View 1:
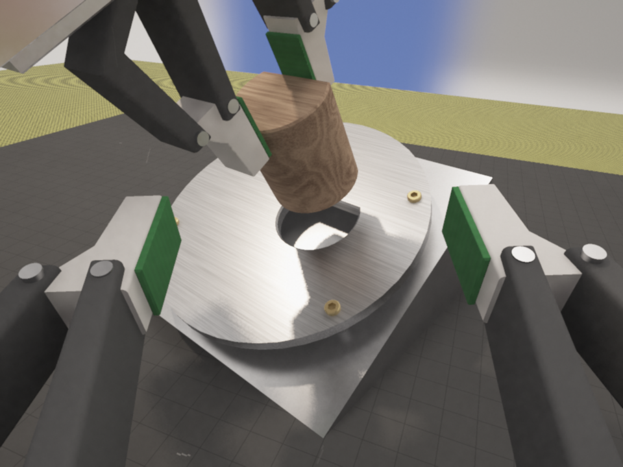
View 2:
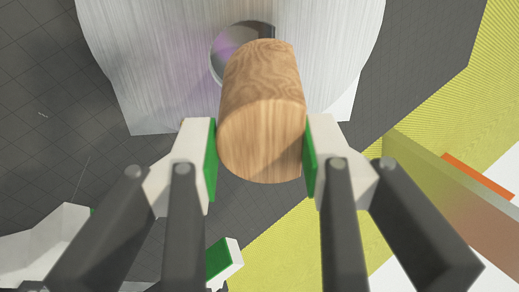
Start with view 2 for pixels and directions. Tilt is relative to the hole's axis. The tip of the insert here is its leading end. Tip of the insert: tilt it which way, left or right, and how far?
4° to the left
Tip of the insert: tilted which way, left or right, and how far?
4° to the right
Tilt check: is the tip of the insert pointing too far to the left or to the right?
right
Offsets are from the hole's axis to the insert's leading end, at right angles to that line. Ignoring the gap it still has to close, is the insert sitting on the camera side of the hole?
No
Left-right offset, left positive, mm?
-6.4 mm
